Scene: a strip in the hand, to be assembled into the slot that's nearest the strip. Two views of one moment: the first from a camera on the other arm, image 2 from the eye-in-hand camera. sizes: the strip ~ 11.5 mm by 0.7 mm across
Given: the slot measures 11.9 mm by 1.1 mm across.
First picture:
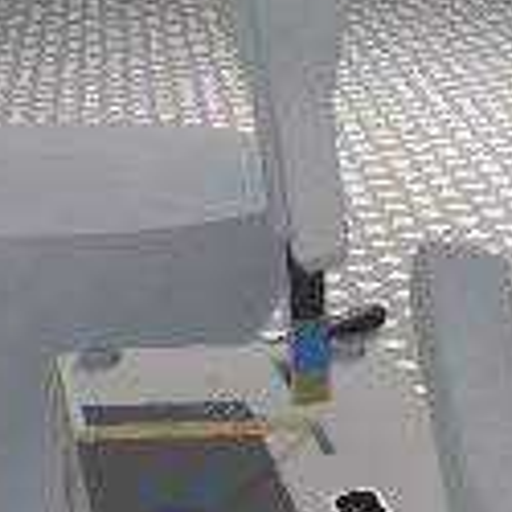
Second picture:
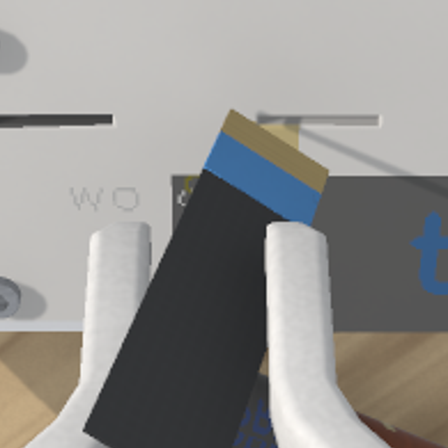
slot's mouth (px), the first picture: (320, 436)
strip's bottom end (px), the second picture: (278, 141)
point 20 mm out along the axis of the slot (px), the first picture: (320, 269)
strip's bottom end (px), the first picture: (310, 404)

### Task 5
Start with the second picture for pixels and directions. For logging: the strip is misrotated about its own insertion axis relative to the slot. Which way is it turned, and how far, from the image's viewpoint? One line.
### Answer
clockwise 29.3 degrees

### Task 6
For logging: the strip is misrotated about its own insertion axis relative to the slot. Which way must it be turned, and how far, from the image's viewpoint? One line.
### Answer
counterclockwise 29.3 degrees
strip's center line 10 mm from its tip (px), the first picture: (308, 318)
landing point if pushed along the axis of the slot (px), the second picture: (278, 125)

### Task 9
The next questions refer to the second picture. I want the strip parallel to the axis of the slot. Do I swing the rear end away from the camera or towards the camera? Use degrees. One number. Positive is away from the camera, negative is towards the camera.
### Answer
2.3

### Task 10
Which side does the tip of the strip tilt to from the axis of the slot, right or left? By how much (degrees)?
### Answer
14.7 degrees right

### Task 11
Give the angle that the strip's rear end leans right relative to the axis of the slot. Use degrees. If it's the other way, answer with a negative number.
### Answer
-14.7

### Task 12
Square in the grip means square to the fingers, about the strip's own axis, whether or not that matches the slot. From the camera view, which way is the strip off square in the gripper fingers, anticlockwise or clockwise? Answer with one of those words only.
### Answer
clockwise

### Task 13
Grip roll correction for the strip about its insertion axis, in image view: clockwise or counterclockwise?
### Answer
counterclockwise
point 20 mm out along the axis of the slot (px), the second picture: (331, 251)
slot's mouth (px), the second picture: (318, 122)
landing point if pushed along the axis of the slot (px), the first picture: (311, 426)
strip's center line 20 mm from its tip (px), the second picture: (228, 267)

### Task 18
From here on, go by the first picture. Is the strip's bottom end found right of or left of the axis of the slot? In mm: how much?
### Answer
1.1 mm left
